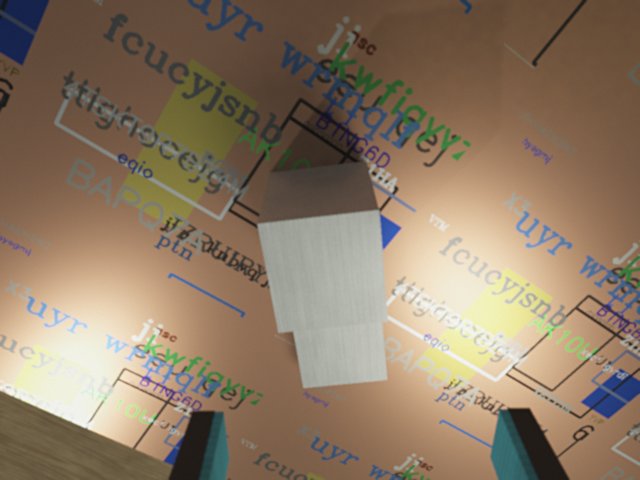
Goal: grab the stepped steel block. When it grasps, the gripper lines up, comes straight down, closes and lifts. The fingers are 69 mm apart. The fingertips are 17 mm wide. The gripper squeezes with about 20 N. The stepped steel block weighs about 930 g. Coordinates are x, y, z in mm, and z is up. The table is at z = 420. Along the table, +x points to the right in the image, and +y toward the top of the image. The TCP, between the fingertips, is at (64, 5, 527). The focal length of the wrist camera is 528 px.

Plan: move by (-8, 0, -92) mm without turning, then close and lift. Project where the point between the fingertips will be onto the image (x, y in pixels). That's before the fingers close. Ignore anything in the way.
(324, 262)

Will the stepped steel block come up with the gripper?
Yes.
